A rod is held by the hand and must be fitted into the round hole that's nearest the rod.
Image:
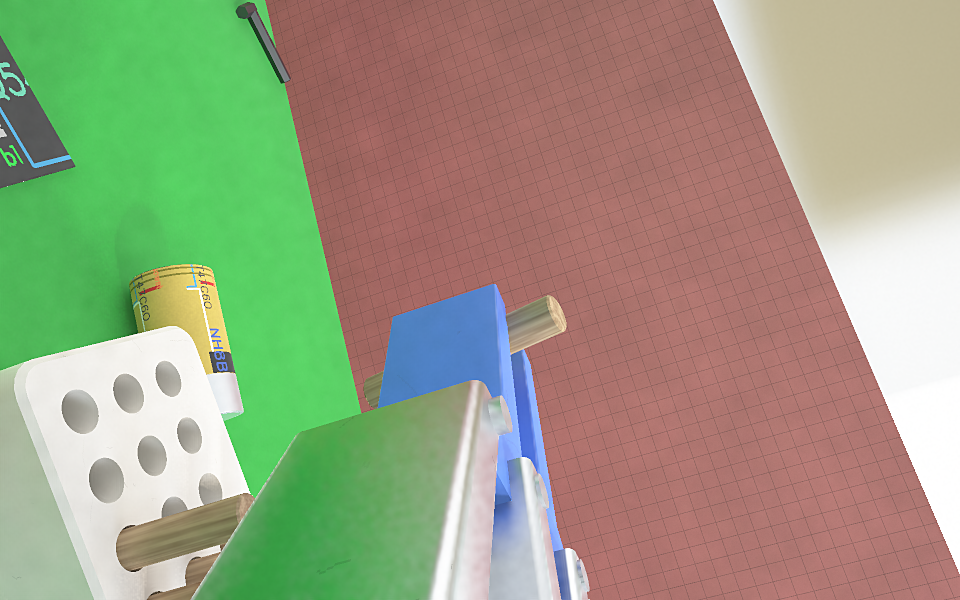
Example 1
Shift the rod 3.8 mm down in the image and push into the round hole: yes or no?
No. That move goes the wrong way. Swing the rod's rear end 6 deg down in the image and 13 deg away from the camera, pivoting on its tip. Move the rod 3.8 mm up in the image. Then push it straight in.

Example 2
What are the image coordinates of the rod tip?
(373, 394)

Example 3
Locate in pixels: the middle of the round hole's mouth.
(189, 435)

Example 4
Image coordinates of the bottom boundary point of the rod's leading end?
(379, 409)

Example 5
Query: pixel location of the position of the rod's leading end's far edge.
(381, 391)

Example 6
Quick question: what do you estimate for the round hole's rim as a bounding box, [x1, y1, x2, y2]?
[177, 417, 201, 453]

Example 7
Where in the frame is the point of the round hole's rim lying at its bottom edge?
(194, 453)

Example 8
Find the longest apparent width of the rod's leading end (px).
31

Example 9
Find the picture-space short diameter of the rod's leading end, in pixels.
17

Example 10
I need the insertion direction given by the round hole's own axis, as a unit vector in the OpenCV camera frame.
[-0.94, 0.31, 0.16]

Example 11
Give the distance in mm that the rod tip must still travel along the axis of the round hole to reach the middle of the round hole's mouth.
44.0 mm

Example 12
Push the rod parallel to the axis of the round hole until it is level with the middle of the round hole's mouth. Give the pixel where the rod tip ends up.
(193, 451)

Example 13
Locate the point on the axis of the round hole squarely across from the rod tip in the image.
(369, 377)
